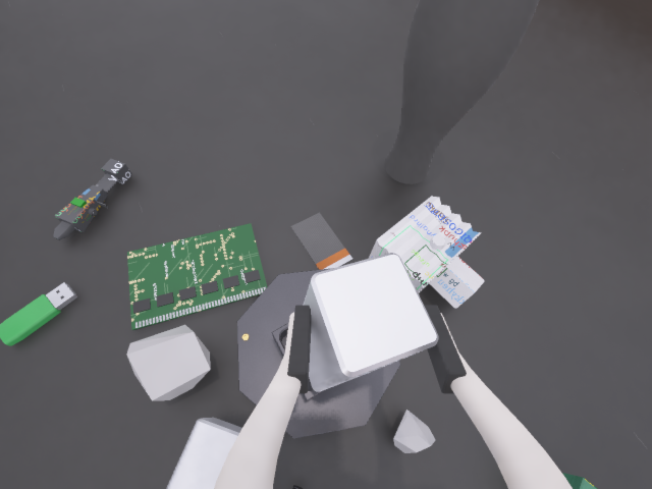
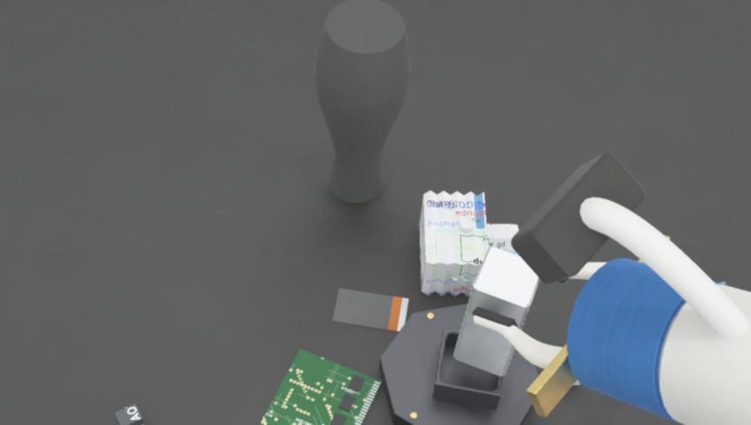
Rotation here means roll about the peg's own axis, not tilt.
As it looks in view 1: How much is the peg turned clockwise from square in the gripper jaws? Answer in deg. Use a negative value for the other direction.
-20
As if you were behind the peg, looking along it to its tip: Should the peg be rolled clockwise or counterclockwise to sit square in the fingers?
clockwise
